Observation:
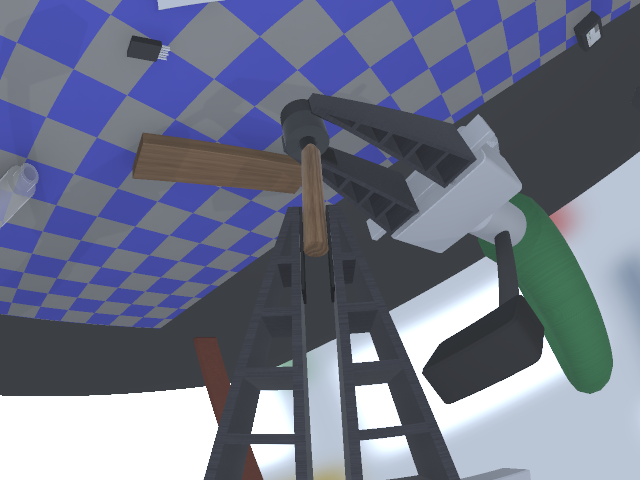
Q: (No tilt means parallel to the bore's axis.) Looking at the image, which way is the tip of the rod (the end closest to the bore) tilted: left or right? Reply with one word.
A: right

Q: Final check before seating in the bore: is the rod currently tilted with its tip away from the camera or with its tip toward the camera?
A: It is tilted with its tip 7° away from the camera.

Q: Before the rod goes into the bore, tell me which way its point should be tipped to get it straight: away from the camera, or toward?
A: Toward

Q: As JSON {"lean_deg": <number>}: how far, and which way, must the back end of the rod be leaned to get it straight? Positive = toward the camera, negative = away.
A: {"lean_deg": -7}

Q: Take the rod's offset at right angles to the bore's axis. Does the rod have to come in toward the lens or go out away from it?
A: out

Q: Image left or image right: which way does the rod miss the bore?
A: Image right

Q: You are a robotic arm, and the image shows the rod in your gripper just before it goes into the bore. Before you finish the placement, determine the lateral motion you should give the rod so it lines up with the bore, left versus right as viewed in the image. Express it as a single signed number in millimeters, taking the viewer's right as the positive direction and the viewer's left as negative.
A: -1 mm
